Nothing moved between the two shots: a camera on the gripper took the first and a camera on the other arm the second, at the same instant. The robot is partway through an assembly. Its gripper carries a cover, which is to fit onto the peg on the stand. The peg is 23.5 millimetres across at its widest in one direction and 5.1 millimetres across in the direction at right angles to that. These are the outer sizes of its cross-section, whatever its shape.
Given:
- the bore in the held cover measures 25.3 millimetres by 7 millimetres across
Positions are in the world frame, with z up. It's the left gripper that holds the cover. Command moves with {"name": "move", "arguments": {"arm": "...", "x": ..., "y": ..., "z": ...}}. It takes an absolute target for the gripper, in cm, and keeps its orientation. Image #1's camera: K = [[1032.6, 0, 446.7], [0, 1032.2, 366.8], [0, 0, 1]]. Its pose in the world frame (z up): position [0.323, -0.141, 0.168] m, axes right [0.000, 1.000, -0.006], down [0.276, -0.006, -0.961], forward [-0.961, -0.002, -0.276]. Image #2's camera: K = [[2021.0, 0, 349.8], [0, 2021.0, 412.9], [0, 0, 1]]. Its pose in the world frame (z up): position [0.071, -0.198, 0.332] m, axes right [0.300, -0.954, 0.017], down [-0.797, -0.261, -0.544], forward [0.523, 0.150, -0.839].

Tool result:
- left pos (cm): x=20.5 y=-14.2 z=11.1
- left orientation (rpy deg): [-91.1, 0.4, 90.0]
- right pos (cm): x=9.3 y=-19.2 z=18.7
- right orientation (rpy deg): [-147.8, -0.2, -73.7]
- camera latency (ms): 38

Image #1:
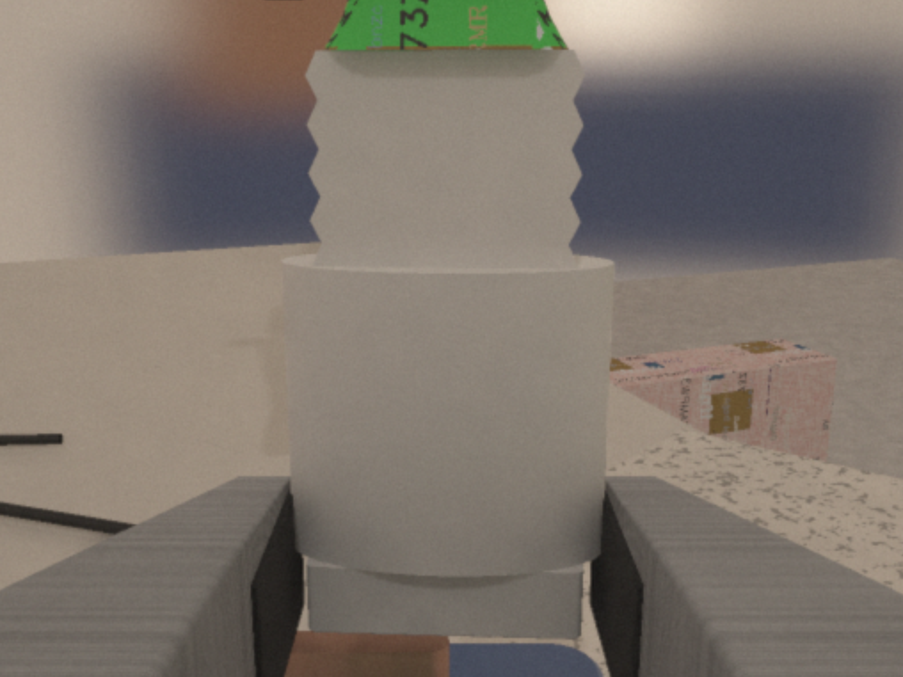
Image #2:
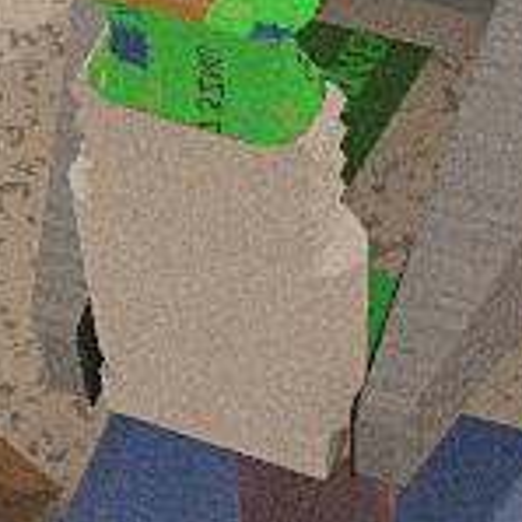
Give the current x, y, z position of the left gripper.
x=20.5 y=-14.2 z=11.1

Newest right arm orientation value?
[-147.8, -0.2, -73.7]

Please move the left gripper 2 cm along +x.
{"name": "move", "arguments": {"arm": "left", "x": 22.5, "y": -14.2, "z": 11.1}}
